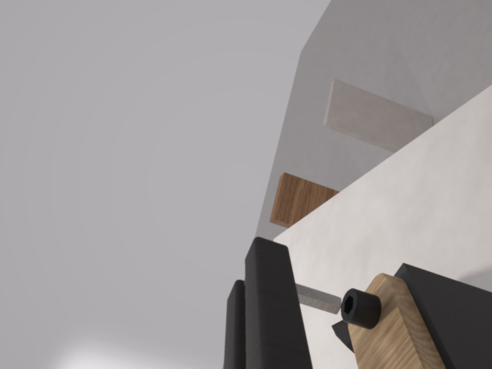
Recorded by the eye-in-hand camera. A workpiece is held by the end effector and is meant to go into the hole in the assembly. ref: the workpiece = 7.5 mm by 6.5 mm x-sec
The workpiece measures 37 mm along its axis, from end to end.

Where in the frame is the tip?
(337, 305)
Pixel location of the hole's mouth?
(348, 304)
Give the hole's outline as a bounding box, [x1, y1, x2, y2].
[344, 295, 353, 314]
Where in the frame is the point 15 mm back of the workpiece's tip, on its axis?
(301, 294)
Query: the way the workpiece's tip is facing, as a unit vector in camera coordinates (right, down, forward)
[0.94, 0.32, 0.13]
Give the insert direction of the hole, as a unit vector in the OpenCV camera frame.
[0.94, 0.32, 0.13]
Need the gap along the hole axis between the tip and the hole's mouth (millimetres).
5 mm
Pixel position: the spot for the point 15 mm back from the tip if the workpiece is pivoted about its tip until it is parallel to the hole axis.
(301, 294)
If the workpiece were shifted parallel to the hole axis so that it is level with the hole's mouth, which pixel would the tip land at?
(350, 309)
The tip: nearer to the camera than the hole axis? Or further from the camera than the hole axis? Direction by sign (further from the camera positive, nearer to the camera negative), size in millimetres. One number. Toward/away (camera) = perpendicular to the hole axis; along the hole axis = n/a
-2
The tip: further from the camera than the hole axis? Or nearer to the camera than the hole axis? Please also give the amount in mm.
nearer, 2 mm
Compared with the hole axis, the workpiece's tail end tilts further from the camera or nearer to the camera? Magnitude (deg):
0°
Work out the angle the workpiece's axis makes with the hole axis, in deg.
0°
